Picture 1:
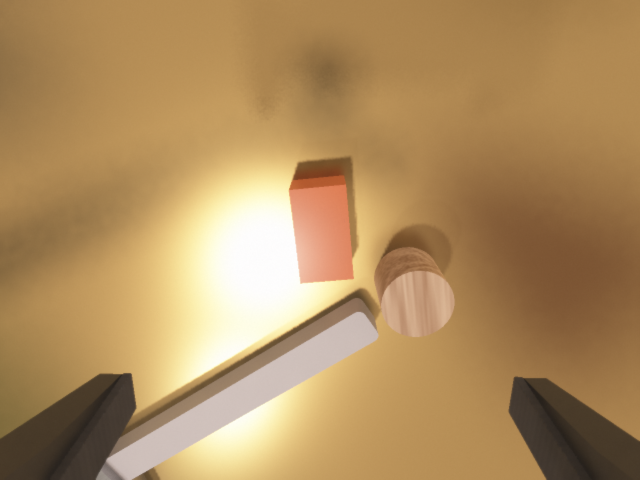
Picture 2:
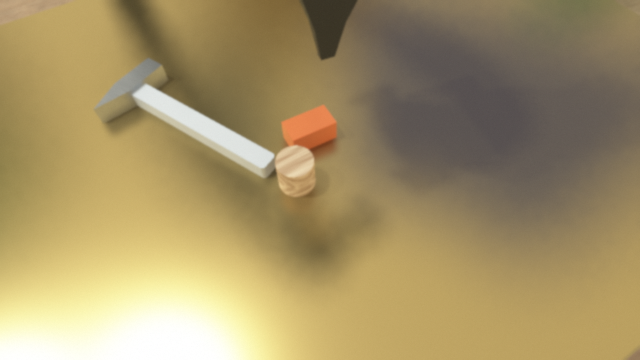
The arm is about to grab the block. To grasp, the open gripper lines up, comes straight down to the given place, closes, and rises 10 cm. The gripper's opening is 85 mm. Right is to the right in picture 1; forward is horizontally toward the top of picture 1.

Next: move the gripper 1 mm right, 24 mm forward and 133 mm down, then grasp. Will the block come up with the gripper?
Yes

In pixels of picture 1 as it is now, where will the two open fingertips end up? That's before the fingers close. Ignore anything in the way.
[238, 176] and [414, 177]

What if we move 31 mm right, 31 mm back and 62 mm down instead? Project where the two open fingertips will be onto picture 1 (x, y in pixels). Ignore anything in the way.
[291, 356] and [518, 358]

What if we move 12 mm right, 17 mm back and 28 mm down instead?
[221, 380] and [508, 383]

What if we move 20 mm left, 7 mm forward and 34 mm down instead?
[110, 295] and [400, 297]
